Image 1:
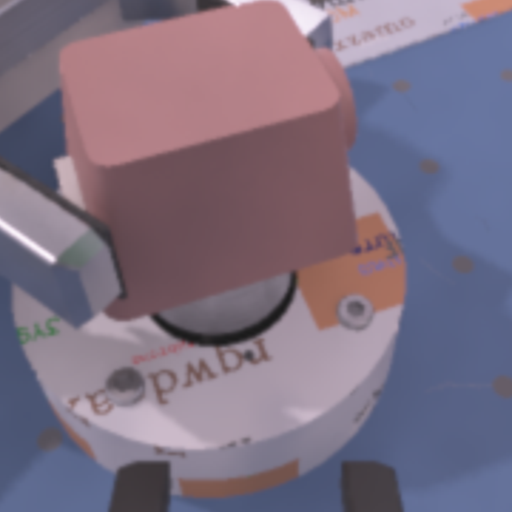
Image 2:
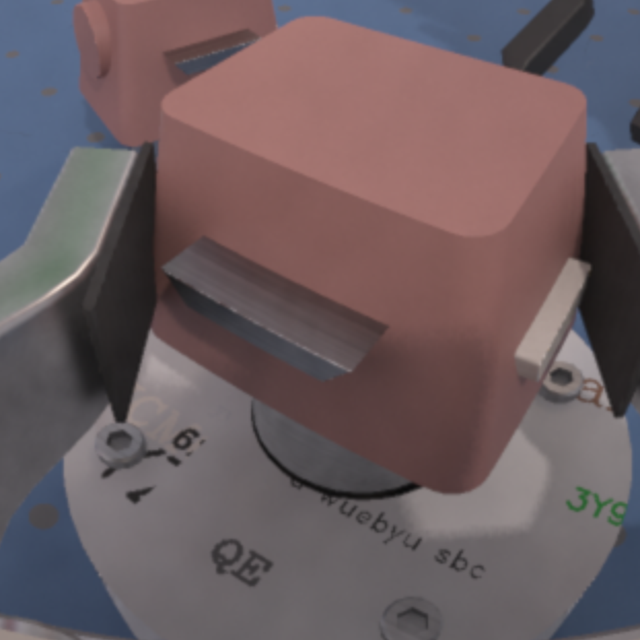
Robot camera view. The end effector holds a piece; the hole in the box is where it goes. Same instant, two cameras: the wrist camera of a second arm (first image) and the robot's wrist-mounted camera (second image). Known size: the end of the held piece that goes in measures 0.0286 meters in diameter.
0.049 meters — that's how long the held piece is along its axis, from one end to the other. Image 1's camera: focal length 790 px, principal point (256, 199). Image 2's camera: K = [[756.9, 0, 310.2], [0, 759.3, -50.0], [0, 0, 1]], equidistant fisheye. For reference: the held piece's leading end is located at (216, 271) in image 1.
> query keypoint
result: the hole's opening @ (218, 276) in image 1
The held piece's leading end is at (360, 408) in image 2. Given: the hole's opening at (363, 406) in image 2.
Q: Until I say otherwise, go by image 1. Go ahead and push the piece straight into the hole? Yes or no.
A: No. Move the piece 0.0008 m nearer to the camera. Then slide it straight in.
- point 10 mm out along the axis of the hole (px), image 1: (214, 245)
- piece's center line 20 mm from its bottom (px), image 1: (209, 204)
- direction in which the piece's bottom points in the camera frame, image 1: [0.02, 0.65, 0.76]
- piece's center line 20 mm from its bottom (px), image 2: (367, 312)
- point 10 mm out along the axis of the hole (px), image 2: (367, 362)
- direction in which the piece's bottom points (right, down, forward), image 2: [0.00, 0.94, 0.34]
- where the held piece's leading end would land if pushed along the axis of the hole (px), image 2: (360, 410)
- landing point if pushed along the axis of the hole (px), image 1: (216, 273)
